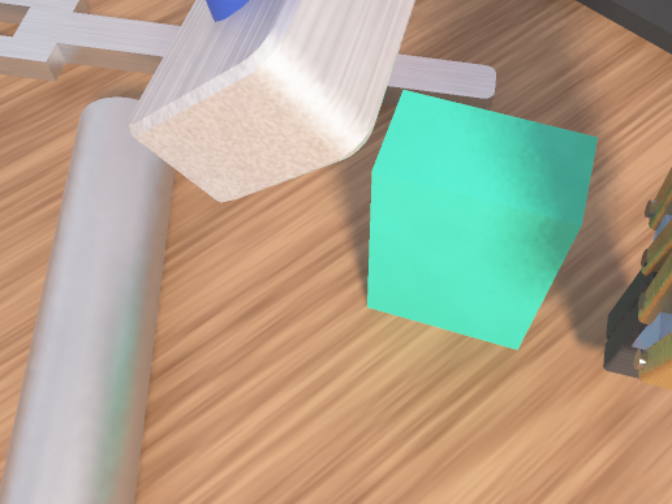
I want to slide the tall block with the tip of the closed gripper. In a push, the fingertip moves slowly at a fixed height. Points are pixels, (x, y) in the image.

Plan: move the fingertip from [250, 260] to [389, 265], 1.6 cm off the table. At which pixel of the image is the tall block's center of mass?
[466, 234]

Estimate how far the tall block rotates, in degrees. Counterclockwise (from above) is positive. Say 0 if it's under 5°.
0
